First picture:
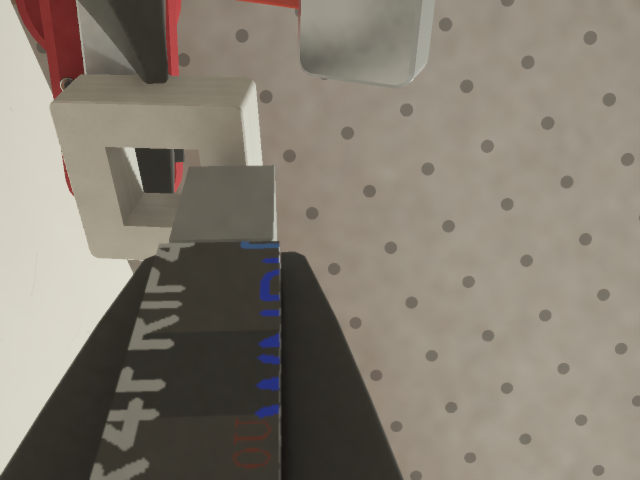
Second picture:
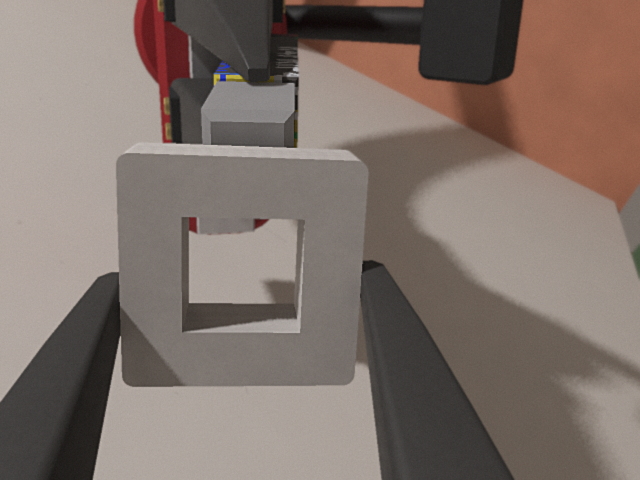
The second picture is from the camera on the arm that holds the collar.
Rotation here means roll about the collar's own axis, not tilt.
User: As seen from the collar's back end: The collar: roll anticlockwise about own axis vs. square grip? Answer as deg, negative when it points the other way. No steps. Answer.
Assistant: -5

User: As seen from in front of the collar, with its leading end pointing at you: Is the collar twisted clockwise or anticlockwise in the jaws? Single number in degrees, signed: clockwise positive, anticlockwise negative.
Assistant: -5
